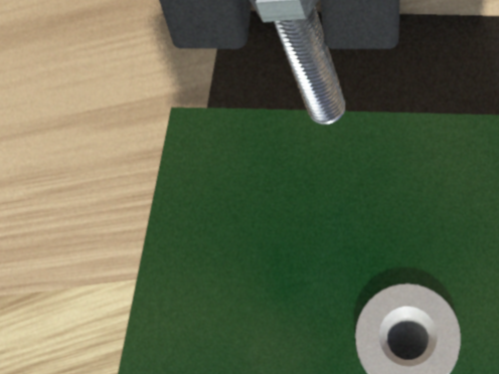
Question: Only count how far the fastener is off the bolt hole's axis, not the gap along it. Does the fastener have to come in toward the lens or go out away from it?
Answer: in
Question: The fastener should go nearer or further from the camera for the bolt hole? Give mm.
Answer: Nearer, 29.3 mm.
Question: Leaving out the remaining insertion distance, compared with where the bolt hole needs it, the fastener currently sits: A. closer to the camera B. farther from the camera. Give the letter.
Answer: B
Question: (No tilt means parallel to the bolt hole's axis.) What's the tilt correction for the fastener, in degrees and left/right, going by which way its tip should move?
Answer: 7.2° left
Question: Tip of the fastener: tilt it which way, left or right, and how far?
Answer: 7.2° to the left
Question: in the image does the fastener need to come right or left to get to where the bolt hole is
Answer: right
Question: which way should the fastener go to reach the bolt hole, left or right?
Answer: right
